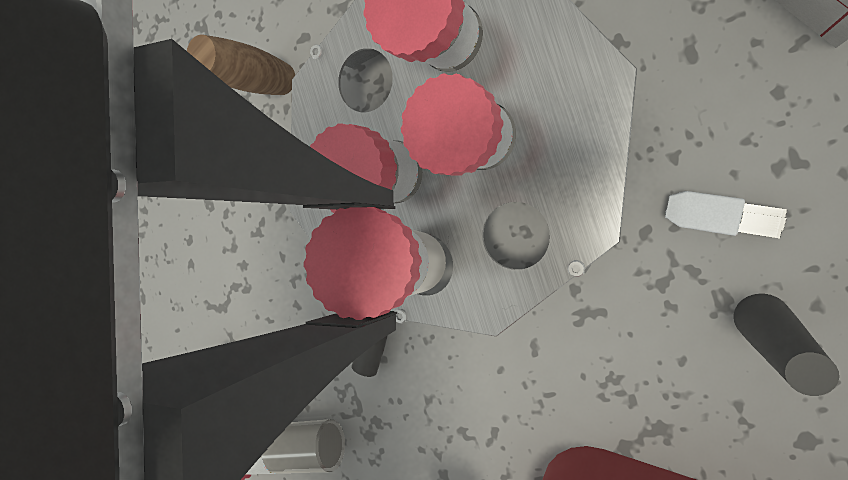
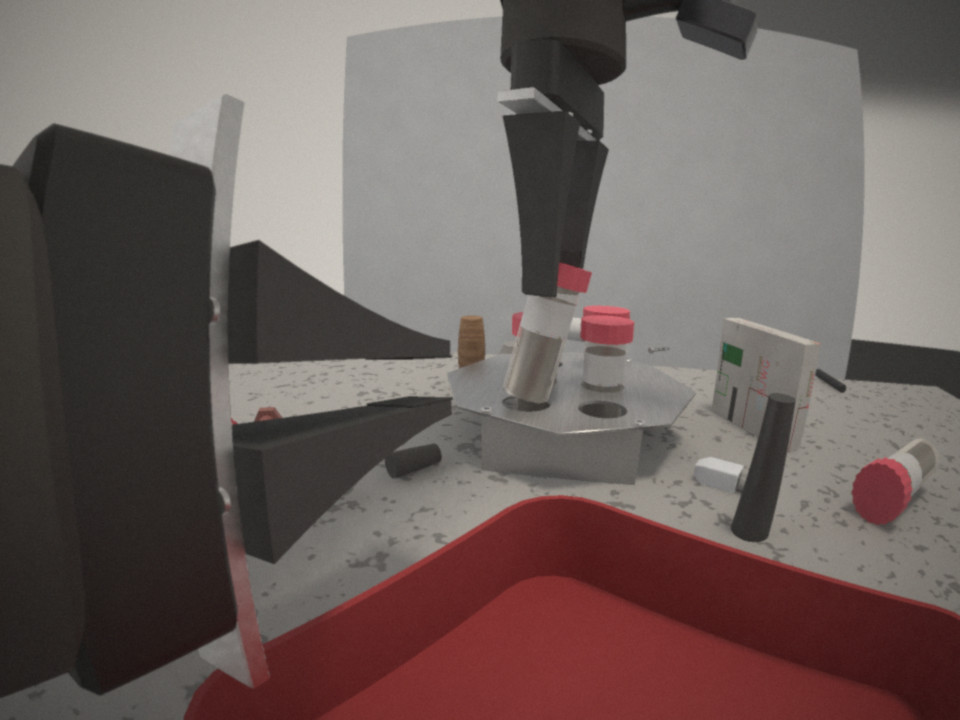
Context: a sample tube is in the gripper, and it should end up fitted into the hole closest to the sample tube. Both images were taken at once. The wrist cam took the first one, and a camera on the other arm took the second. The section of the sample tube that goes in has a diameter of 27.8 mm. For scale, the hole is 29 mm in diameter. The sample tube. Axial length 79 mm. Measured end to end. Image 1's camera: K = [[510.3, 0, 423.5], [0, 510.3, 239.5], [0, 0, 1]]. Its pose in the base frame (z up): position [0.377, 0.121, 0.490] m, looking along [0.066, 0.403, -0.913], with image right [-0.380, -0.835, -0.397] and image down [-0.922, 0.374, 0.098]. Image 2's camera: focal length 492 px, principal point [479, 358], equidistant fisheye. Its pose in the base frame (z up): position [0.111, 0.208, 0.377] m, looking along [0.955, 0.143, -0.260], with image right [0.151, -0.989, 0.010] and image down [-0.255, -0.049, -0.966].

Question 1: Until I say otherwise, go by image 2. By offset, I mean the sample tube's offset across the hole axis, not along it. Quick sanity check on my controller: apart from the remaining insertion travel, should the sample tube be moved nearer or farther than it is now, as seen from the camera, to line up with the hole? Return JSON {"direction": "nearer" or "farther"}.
{"direction": "nearer"}
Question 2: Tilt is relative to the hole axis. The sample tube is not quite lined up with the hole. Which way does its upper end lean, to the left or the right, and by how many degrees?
To the right, 14°
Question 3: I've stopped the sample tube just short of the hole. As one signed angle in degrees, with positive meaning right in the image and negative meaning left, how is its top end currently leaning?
14°
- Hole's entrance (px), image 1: [423, 264]
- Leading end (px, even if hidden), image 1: [415, 262]
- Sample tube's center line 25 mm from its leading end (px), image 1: [402, 262]
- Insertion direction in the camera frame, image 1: [0.40, -0.10, 0.91]
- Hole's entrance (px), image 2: [526, 402]
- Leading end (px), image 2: [524, 394]
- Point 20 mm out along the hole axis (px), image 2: [527, 370]
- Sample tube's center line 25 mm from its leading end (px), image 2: [536, 354]
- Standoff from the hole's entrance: 4.2 mm
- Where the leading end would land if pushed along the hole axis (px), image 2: [524, 401]
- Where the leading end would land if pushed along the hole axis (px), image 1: [419, 260]
